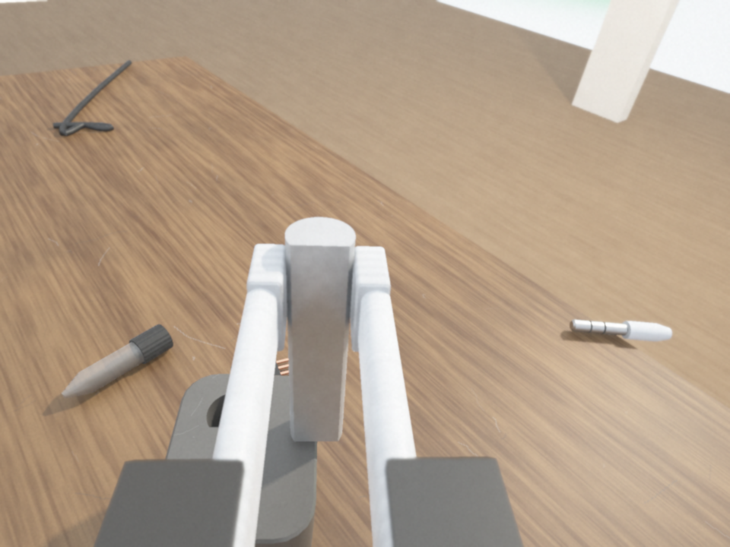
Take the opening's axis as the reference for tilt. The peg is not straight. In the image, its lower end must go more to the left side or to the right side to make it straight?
left

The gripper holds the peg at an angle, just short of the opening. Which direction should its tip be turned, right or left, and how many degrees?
Left, 2 degrees

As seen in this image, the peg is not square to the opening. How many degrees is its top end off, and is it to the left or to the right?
2 degrees, to the left

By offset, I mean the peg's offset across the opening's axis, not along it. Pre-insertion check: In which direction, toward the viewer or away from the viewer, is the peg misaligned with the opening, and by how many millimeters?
Toward the viewer, 7.9 mm

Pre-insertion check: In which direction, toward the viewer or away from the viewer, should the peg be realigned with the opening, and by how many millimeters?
Away from the viewer, 7.9 mm

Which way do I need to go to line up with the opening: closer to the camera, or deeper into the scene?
Deeper into the scene.

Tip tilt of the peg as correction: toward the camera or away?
As correction, the tip should be tilted 3° away from the camera.

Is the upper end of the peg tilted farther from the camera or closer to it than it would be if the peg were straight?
farther

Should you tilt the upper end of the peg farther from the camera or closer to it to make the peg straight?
closer

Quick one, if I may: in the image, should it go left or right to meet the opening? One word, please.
left

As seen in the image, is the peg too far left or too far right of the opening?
Too far right

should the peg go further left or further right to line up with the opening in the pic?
further left
